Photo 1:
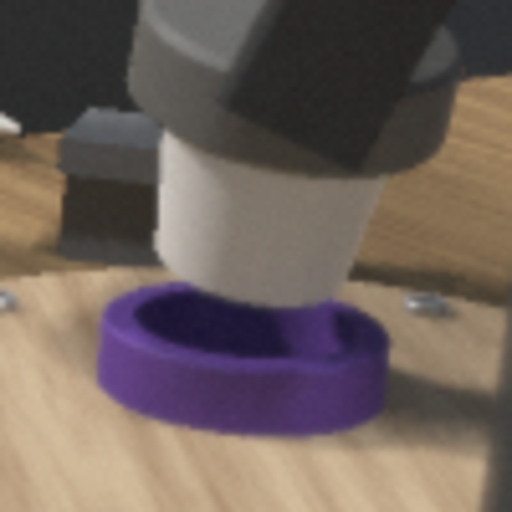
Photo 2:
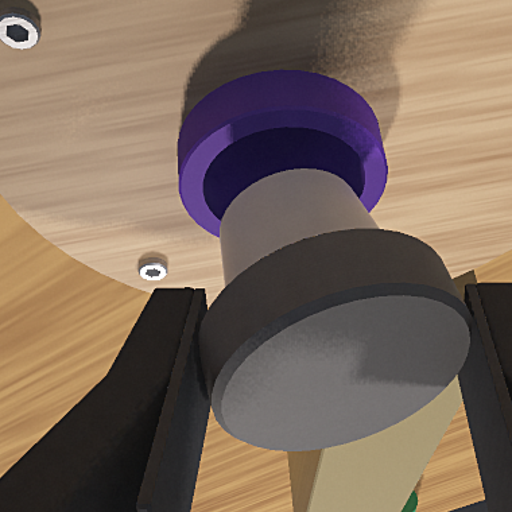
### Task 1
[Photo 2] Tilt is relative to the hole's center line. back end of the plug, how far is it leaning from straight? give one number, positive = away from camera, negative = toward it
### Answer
-5°
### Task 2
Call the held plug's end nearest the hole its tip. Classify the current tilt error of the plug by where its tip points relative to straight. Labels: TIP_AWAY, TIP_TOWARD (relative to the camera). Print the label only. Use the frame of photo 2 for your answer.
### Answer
TIP_AWAY
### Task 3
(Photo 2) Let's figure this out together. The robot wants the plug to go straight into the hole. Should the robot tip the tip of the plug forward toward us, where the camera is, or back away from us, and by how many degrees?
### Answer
Forward toward us, 5 degrees.
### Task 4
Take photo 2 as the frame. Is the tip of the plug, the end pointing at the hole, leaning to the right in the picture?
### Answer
No
